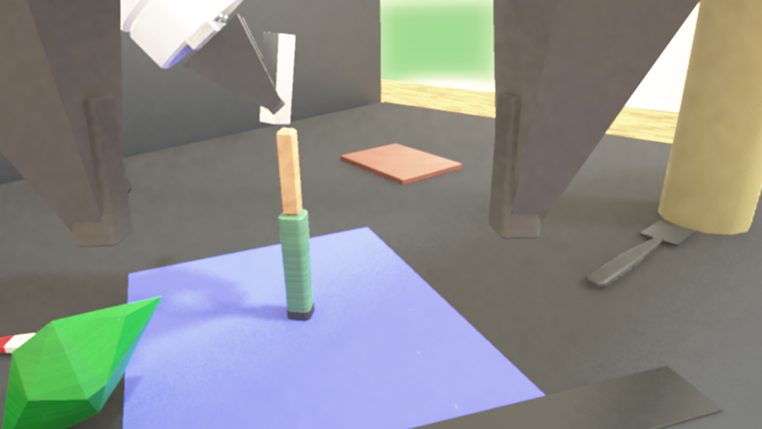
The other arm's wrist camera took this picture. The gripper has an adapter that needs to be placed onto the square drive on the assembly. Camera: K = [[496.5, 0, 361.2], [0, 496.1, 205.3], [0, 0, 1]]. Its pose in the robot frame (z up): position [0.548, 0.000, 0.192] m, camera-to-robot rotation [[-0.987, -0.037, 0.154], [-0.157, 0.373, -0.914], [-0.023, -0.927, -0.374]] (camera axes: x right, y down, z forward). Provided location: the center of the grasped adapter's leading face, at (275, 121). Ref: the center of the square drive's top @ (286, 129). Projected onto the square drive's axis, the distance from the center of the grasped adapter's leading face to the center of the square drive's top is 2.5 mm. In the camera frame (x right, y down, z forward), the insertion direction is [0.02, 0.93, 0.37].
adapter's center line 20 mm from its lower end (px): (276, 87)
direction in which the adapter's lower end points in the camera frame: [-0.10, 0.94, 0.31]
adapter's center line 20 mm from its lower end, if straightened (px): (272, 87)
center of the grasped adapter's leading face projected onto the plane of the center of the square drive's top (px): (275, 125)
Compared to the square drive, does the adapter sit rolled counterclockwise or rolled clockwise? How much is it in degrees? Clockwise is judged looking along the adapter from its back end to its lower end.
16° counterclockwise
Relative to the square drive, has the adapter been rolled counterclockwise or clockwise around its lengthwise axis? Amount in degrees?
16° counterclockwise
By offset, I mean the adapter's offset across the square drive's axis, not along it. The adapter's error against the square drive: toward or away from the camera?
Away
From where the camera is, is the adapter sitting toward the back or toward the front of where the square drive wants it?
back
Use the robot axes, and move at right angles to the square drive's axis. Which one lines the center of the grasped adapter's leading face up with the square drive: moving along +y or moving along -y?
+y
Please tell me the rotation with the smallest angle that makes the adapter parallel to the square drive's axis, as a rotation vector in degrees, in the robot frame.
[-5, 7, 0]
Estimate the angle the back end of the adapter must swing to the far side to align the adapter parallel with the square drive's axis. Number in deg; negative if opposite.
-2
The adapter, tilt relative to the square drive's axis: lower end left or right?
left
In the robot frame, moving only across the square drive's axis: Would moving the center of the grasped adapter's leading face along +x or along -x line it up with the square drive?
-x
